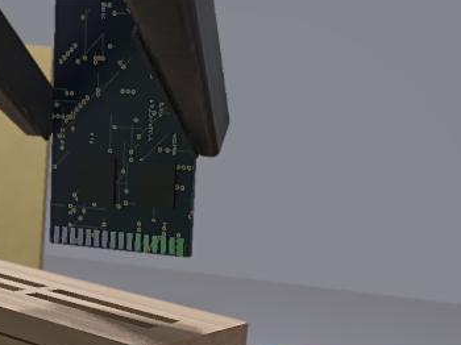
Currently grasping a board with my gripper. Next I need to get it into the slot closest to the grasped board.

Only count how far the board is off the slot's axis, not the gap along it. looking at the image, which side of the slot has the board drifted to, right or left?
right
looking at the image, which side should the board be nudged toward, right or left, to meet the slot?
left
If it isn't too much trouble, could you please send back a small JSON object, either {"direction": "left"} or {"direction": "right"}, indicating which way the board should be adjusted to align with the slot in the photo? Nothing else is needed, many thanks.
{"direction": "left"}
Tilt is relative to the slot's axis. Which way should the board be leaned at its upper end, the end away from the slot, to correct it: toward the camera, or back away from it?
Toward the camera
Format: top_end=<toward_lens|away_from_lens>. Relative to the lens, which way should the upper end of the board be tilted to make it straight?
top_end=toward_lens
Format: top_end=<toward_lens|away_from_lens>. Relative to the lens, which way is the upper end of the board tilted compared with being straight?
top_end=away_from_lens
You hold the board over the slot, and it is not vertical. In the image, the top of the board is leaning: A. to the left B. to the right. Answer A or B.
A
